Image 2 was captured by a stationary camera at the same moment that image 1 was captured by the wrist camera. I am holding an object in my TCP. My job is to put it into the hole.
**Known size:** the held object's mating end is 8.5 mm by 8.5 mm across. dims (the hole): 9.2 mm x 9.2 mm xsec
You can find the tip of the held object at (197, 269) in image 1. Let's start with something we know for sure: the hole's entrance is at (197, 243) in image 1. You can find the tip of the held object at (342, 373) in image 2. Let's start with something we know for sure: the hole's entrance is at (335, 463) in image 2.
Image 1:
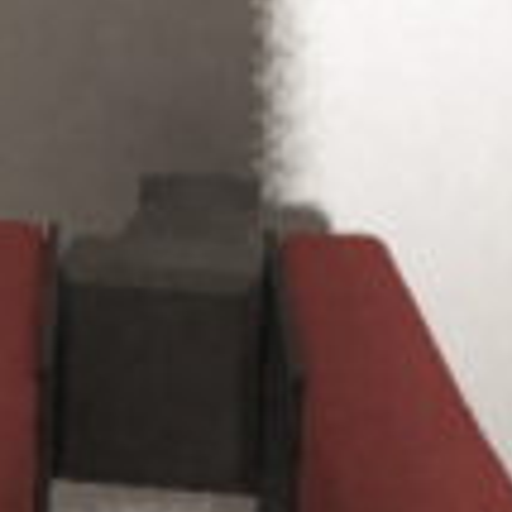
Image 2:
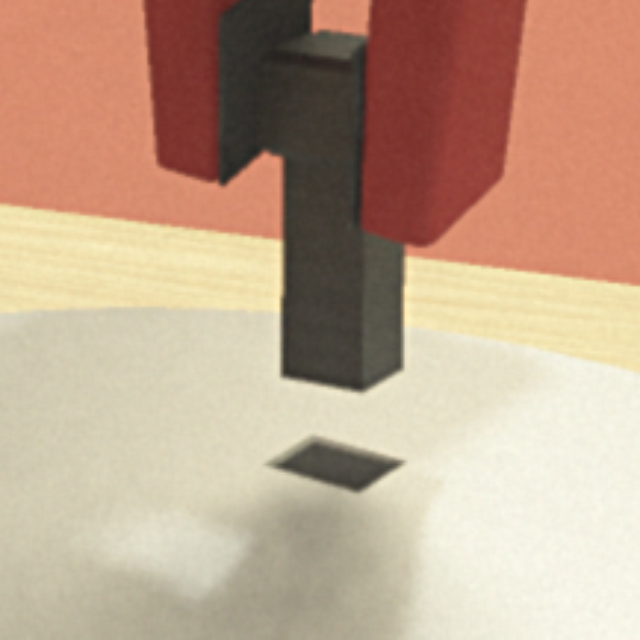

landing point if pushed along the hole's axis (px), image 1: (197, 243)
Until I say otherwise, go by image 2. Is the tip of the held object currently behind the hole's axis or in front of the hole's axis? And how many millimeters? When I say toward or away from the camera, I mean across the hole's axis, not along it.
0 mm
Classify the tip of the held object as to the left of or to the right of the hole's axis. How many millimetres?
0 mm
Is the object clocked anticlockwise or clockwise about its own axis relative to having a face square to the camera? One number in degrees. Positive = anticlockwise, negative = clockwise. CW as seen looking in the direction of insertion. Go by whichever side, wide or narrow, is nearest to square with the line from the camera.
-27
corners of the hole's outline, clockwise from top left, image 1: (139, 177), (259, 183), (256, 310), (135, 304)
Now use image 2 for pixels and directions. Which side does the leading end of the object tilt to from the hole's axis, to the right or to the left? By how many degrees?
right, 4°
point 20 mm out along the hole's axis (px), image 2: (351, 257)
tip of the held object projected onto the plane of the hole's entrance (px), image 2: (335, 463)
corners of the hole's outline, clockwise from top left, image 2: (268, 464), (314, 436), (401, 461), (356, 490)
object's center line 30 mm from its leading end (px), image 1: (154, 376)
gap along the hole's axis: 9 mm
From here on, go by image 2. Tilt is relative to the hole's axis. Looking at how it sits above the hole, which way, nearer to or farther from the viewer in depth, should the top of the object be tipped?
Toward the viewer
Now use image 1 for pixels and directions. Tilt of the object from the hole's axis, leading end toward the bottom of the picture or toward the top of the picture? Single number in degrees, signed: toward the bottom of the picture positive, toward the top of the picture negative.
1
